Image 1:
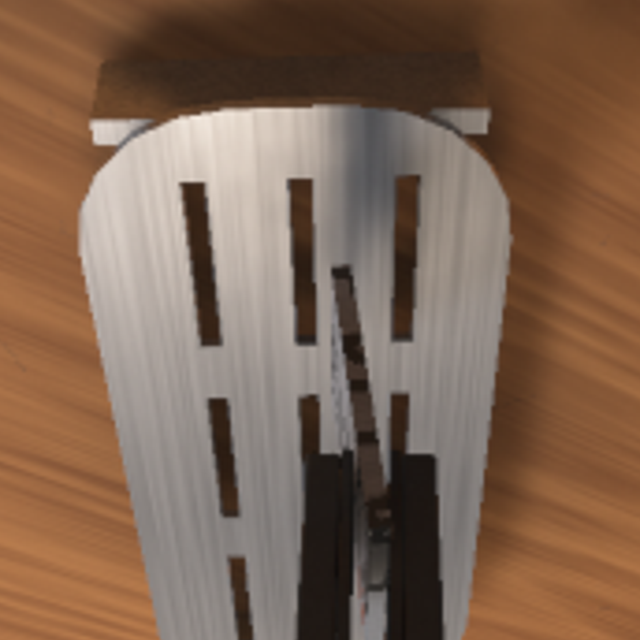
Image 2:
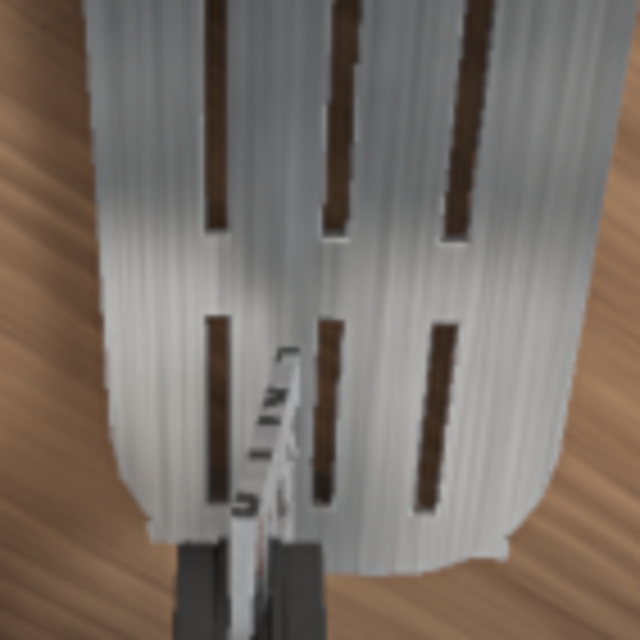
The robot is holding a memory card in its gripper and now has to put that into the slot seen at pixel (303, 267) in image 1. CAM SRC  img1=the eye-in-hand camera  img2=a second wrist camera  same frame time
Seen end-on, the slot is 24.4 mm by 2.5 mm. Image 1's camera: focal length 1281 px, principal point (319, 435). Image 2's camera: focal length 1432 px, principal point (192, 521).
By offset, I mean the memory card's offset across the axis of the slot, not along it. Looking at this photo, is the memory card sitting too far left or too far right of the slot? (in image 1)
It's sitting too far right.

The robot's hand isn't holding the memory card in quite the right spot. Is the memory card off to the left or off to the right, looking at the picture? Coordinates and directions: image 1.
It's off to the right.

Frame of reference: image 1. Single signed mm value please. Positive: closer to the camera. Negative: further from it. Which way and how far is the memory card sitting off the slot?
-2

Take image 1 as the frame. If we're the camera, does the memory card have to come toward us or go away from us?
toward us

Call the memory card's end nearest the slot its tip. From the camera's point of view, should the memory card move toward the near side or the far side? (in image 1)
Toward the near side.

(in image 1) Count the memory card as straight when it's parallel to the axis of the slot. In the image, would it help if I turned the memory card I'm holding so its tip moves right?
Yes

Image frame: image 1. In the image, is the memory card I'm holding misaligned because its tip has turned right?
No

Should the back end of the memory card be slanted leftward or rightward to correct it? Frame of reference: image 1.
It should be slanted leftward.

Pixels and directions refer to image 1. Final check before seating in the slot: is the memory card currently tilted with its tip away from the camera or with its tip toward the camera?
It is tilted with its tip 7° toward the camera.

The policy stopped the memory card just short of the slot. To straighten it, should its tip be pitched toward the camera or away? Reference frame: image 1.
Its tip should be pitched away from the camera.
